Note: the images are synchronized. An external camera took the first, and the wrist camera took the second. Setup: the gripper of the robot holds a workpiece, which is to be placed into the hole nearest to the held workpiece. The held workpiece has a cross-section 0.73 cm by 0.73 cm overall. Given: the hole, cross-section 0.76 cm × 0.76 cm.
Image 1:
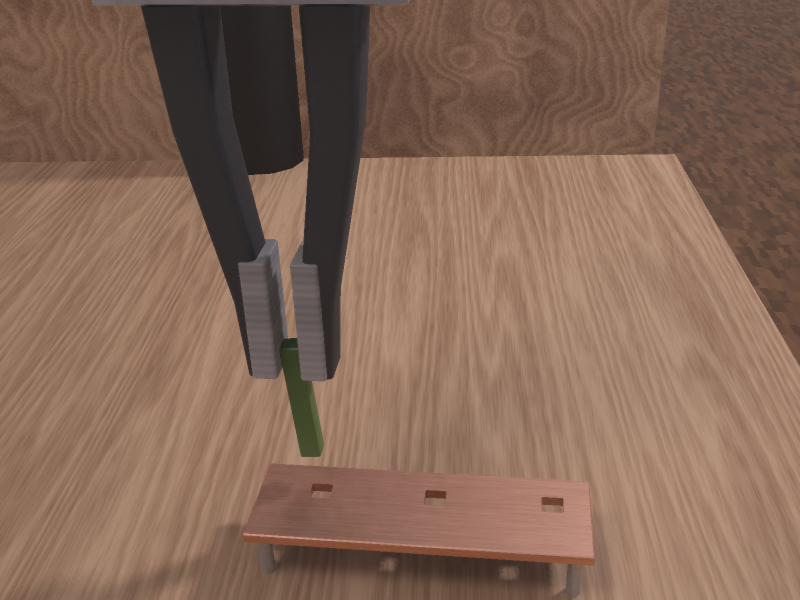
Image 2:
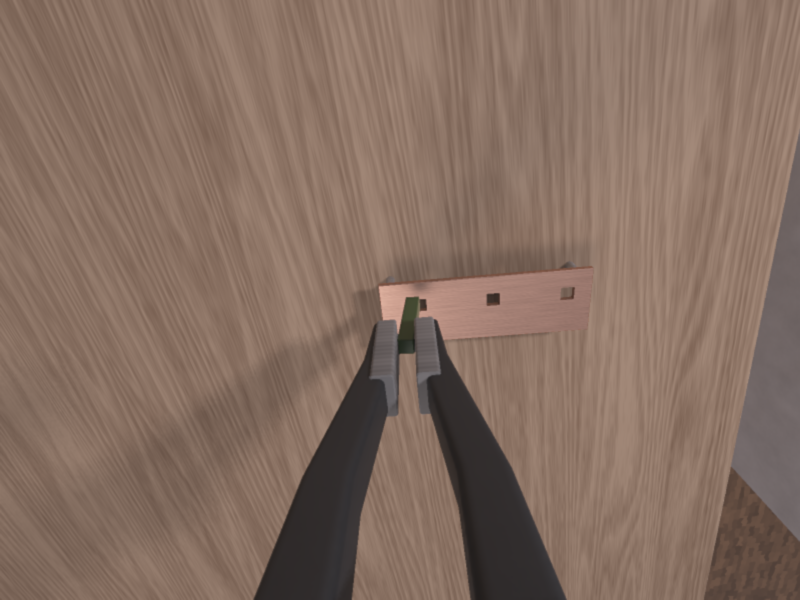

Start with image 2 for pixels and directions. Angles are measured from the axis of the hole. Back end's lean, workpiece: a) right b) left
b

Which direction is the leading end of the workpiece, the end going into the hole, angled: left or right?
right

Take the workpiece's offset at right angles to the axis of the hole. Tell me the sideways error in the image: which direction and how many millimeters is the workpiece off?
Left, 3.8 mm

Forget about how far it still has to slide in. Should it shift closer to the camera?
No

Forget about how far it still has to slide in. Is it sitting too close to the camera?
Yes
